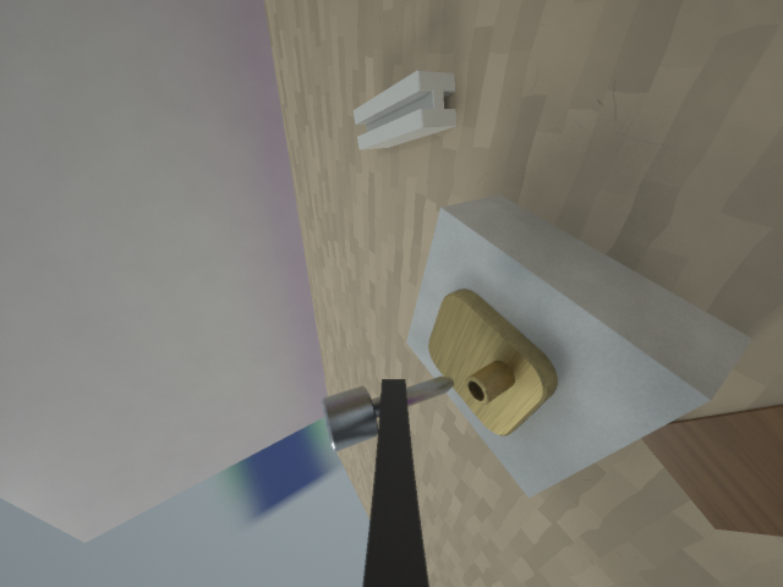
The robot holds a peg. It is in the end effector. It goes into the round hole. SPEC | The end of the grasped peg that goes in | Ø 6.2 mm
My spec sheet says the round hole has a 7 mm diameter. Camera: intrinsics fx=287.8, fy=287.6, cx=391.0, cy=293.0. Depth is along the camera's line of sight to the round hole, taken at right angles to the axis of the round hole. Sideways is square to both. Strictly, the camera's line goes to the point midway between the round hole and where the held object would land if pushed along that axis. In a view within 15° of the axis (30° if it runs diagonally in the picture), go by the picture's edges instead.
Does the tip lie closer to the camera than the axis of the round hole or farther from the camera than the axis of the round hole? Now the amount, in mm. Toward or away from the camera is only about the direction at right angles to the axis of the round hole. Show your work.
Tip at (451, 381), round hole at (475, 391)
Gap along the axis ≈ 0.4 mm
Pushed straight in, it lands at (452, 381)
Its miss has a component of 14.2 px farther from the camera
Scale that way ≈ 1.52 px/mm
Offset = 14.2 / 1.52 = 9.3 mm
Answer: 9.3 mm farther

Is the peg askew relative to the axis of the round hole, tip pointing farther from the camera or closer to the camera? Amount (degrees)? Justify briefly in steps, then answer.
Tip at (451, 381)
30 mm back along its center line: (374, 408)
If it were straight, that would be at (382, 422)
The difference has a component of 2.0 px farther from the camera
At about 0.9 px/mm, that's 2.0 / 0.9 = 2.2 mm
Its tail end leans asin(2.2 / 30) = 4° that way, so its tip points closer to the camera
Answer: 4° closer

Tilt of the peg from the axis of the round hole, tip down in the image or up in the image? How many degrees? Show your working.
Tip at (451, 381)
30 mm back along its center line: (374, 408)
If it were straight, that would be at (382, 422)
The difference has a component of 16.9 px up in the image
At about 3.24 px/mm, that's 16.9 / 3.24 = 5.2 mm
Its tail end leans asin(5.2 / 30) = 10° that way, so its tip points down in the image
Answer: 10° down
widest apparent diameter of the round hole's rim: 23 px
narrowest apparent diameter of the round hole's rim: 12 px
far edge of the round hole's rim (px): (471, 393)
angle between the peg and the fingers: 67°
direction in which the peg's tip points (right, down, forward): [0.92, -0.20, 0.33]
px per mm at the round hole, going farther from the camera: 1.7
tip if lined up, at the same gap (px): (475, 391)
